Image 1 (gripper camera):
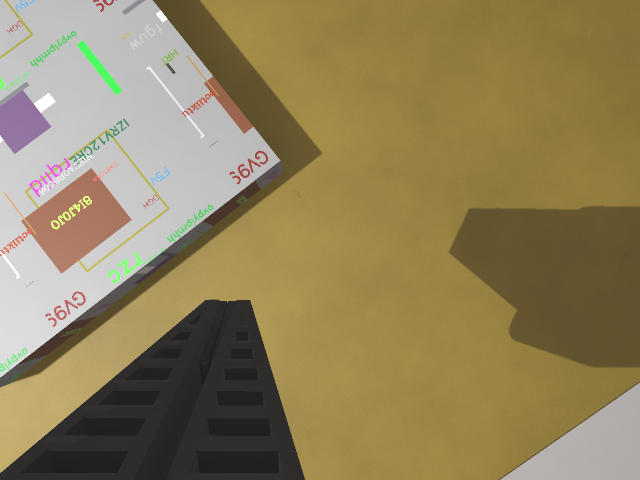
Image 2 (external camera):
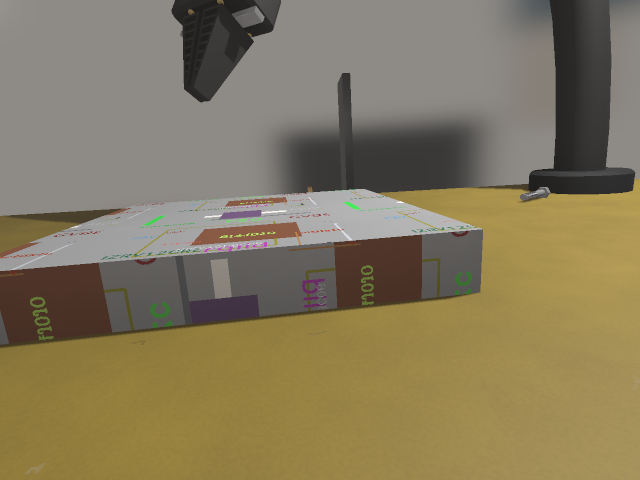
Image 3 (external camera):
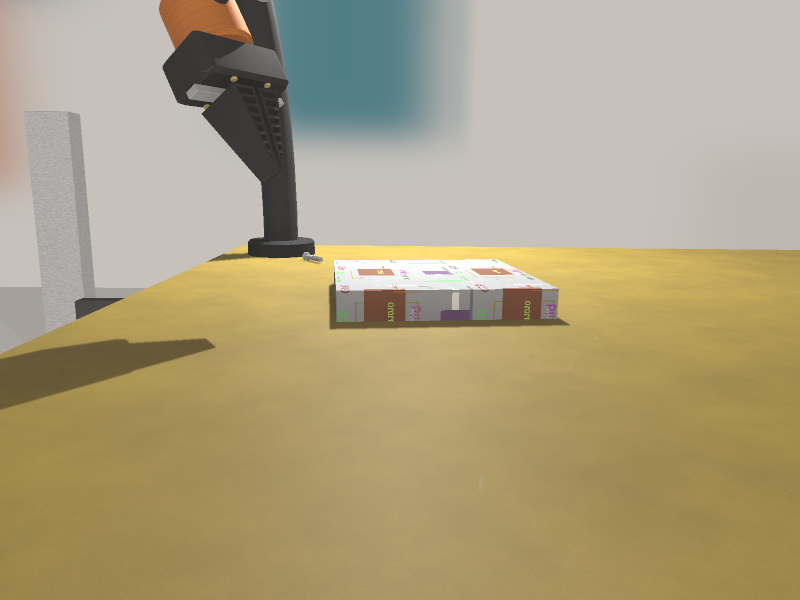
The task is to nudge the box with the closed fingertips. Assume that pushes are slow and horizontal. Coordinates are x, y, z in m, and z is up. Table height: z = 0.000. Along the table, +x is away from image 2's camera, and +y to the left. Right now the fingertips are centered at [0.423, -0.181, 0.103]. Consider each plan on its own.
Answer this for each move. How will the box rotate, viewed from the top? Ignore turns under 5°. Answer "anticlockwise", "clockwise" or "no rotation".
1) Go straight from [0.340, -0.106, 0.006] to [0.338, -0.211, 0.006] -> clockwise
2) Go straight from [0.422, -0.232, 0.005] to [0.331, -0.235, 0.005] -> no rotation
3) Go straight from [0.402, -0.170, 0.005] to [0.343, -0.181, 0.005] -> anticlockwise
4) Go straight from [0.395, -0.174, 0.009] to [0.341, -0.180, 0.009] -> anticlockwise
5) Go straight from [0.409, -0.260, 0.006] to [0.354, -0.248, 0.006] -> no rotation
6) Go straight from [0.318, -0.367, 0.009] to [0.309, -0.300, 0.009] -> no rotation
